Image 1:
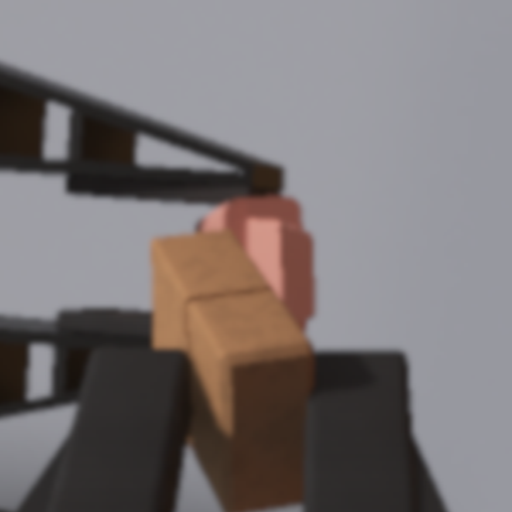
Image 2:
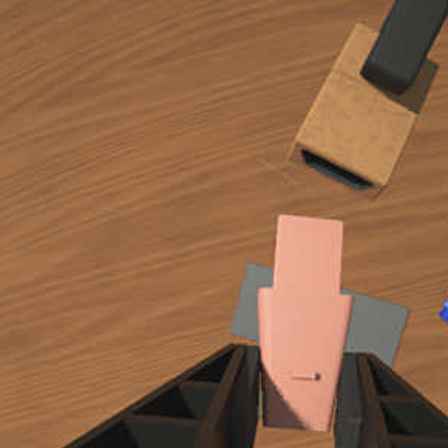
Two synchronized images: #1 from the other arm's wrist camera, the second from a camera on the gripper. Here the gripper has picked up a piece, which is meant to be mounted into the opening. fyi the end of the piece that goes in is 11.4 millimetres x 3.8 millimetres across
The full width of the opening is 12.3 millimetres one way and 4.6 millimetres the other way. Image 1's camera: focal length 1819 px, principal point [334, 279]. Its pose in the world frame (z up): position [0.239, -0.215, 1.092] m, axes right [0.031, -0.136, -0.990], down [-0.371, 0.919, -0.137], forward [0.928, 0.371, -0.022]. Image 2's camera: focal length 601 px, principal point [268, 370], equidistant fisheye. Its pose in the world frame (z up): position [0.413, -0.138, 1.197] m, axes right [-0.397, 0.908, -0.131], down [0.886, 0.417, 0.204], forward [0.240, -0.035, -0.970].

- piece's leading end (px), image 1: [298, 276]
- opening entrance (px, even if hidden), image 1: [192, 306]
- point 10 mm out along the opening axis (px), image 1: [169, 266]
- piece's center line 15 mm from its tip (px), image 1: [262, 269]
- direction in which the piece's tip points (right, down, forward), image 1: [0.28, 0.05, -0.96]
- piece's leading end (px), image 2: [310, 220]
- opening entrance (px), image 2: [335, 172]
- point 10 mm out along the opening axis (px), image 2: [309, 225]
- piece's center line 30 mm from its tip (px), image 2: [298, 393]
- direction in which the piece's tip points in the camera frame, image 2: [0.08, -1.00, 0.05]
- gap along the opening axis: 4.7 mm
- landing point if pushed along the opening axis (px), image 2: [320, 198]
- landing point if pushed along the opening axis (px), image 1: [311, 294]
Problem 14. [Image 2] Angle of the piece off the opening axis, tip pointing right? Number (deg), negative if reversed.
-20.7
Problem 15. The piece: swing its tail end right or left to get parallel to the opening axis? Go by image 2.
left
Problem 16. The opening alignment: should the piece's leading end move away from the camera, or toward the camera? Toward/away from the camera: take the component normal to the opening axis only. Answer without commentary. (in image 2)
toward
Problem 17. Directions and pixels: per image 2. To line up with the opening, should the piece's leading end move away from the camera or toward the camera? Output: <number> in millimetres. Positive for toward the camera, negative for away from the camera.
12.2
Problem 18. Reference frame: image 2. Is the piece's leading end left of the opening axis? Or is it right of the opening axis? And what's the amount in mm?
left, 0.3 mm
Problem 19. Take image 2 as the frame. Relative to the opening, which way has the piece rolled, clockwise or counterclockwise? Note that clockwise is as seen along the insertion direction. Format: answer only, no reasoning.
counterclockwise
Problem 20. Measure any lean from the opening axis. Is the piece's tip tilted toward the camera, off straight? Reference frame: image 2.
Yes.
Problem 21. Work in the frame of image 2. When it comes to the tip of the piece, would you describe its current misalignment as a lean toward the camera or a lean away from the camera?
Toward
